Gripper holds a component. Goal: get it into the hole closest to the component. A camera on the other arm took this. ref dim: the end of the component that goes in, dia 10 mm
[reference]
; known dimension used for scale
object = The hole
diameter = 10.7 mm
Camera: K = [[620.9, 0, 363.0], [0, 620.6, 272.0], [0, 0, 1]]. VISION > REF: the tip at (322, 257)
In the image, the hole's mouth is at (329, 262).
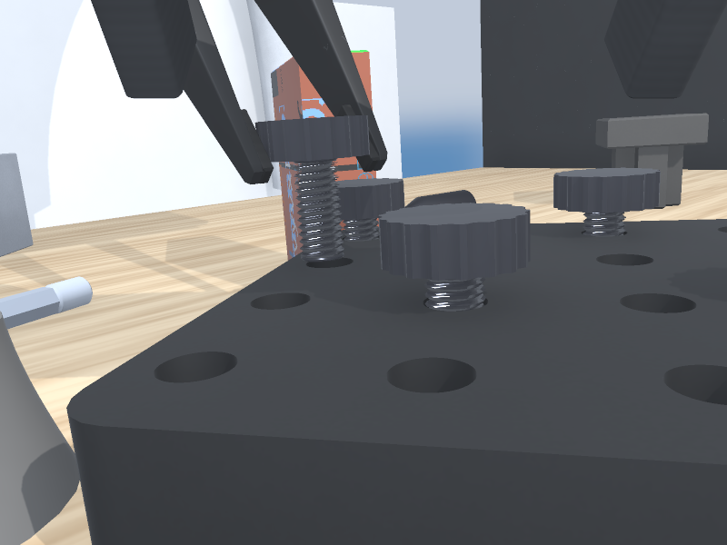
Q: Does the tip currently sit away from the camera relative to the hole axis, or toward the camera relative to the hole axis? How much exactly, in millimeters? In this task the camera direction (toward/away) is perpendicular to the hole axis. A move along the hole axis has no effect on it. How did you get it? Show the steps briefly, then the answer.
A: Tip at (322, 257), hole at (329, 262)
Gap along the axis ≈ 1.2 mm
Pushed straight in, it lands at (323, 262)
Its miss has a component of 0.4 px away from the camera
Scale that way ≈ 0.93 px/mm
Offset = 0.4 / 0.93 = 0.4 mm
Final answer: away, 0.4 mm
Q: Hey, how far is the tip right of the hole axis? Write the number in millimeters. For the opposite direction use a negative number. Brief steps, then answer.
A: Tip at (322, 257), hole at (329, 262)
Gap along the axis ≈ 1.2 mm
Pushed straight in, it lands at (323, 262)
Its miss has a component of 6.5 px left
Scale that way ≈ 4.47 px/mm
Offset = 6.5 / 4.47 = 1.5 mm
Final answer: -1.5
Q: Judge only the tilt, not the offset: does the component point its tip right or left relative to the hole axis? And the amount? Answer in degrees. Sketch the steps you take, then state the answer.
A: Tip at (322, 257)
30 mm back along its center line: (311, 120)
If it were straight, that would be at (311, 120)
The difference has a component of 0.0 px right
At about 4.7 px/mm, that's 0.0 / 4.7 = 0.0 mm
Its rear end leans asin(0.0 / 30) = 0° that way
Final answer: 0°
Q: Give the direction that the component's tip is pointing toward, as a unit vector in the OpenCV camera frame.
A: [0.06, 0.97, 0.23]
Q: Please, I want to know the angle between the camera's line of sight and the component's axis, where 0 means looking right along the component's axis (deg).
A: 78°
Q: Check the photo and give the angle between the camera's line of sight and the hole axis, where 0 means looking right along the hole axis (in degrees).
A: 78°
